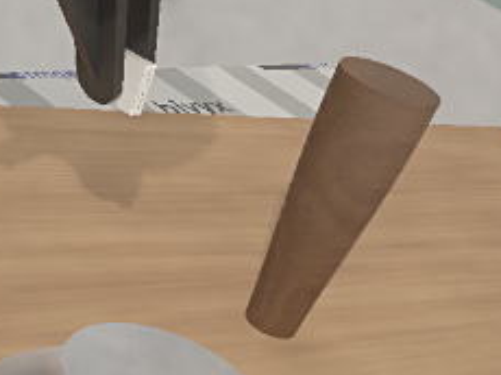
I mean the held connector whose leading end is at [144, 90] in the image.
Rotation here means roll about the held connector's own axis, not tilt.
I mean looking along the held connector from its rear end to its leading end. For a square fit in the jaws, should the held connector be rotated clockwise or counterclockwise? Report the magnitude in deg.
clockwise, 24°
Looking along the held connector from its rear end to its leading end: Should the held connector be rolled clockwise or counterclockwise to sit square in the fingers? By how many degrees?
clockwise, 24°
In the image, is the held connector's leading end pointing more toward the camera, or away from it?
toward
